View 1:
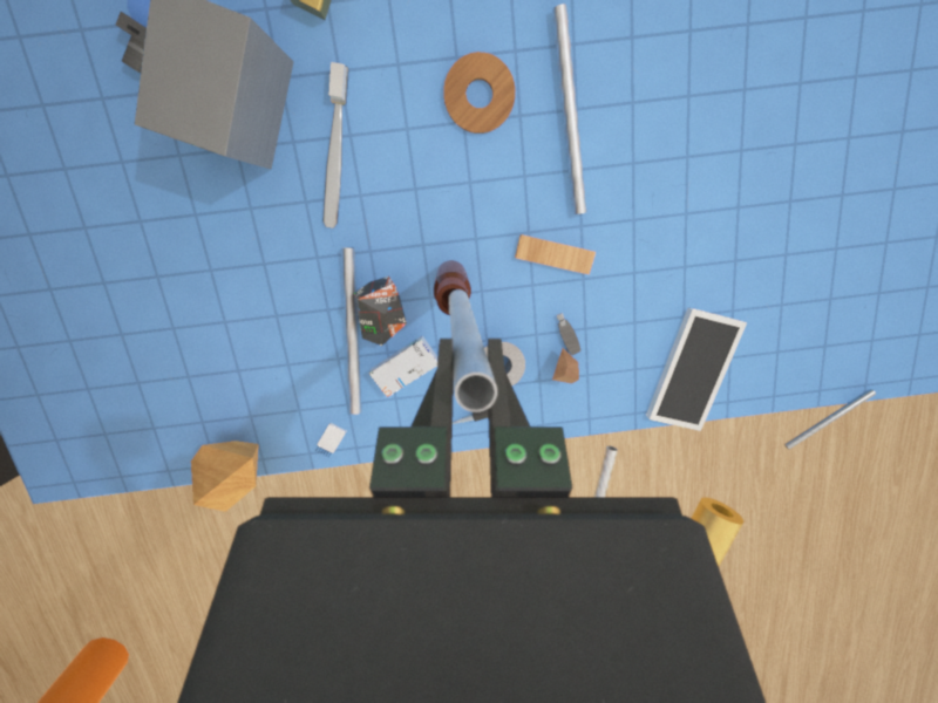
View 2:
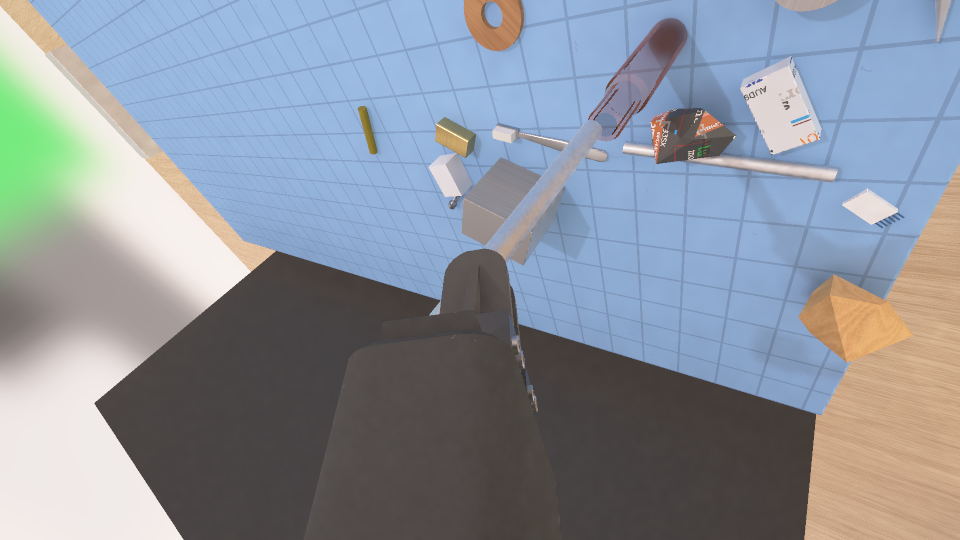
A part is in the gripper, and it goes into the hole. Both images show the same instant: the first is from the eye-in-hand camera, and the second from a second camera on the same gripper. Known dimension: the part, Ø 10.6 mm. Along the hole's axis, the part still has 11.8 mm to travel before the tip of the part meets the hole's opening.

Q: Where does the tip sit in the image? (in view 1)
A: [458, 299]

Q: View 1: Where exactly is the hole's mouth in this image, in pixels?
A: [452, 299]

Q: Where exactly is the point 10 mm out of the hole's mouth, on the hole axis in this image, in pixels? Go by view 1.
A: [452, 302]

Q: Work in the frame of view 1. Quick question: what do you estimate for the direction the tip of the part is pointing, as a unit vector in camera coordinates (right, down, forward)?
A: [-0.05, -0.27, 0.96]

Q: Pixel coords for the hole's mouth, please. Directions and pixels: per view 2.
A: [604, 124]

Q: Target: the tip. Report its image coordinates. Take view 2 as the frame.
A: [592, 130]

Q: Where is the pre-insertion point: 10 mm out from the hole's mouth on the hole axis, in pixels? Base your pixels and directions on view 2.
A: [597, 134]

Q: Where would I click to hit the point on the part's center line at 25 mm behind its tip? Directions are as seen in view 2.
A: [572, 155]

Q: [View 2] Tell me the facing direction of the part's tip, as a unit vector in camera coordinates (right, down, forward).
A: [0.53, -0.67, 0.52]

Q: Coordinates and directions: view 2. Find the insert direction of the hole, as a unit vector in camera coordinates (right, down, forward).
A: [0.52, -0.68, 0.51]

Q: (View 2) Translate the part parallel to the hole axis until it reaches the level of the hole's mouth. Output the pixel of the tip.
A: [600, 118]

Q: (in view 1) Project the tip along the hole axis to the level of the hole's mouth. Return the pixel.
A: [458, 295]

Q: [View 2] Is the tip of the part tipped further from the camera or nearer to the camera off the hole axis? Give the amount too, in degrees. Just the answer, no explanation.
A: 0°

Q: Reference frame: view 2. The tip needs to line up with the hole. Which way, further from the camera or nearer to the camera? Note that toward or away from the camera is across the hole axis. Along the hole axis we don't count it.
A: further

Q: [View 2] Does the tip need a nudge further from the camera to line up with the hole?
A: yes

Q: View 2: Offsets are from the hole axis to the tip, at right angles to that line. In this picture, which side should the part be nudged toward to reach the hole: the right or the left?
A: It should be nudged toward the right.

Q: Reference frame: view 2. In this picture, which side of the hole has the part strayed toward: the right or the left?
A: It has strayed toward the left.

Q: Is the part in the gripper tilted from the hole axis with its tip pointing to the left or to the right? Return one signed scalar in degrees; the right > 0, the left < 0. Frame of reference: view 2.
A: 1

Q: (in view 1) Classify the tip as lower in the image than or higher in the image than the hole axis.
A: higher

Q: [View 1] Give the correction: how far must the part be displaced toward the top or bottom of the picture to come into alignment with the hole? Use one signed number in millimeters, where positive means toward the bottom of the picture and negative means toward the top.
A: +2.3 mm
